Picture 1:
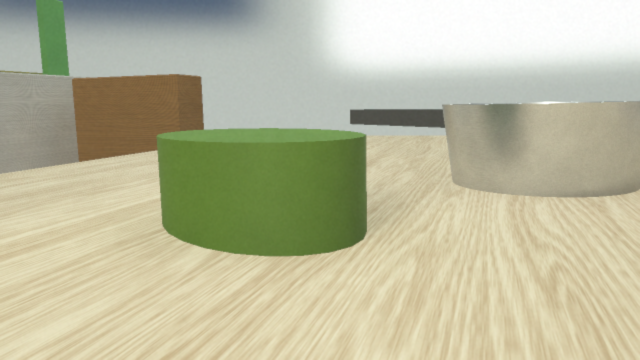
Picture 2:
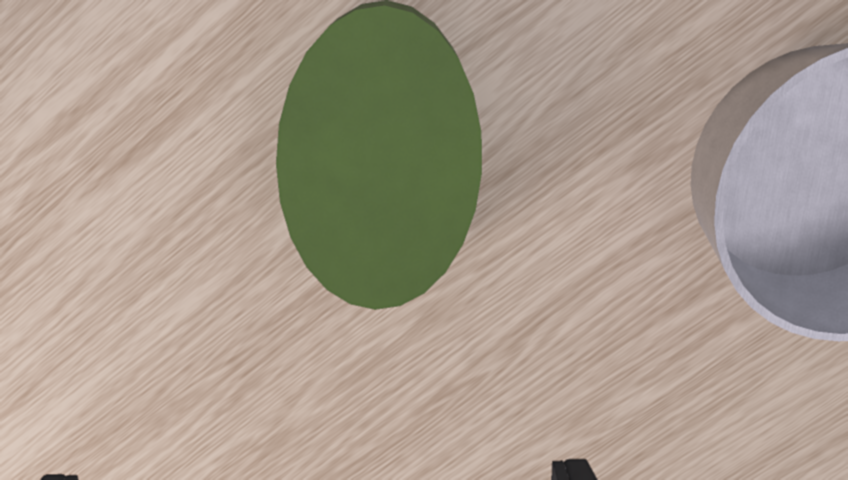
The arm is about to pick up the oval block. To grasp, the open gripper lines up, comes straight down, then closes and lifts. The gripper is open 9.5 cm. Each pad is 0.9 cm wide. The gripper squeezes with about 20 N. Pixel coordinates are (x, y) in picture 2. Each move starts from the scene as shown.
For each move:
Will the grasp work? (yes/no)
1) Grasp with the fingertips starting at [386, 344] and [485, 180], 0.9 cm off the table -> no
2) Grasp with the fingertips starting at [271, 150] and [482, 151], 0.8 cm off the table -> yes
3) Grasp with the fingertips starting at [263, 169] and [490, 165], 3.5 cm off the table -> yes
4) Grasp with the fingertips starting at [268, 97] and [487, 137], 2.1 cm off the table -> yes
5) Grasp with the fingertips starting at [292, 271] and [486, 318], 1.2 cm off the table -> no
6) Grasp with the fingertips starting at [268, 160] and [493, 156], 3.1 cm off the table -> yes
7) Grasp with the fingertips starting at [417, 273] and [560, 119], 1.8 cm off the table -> no
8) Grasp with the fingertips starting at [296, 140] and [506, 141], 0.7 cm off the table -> no
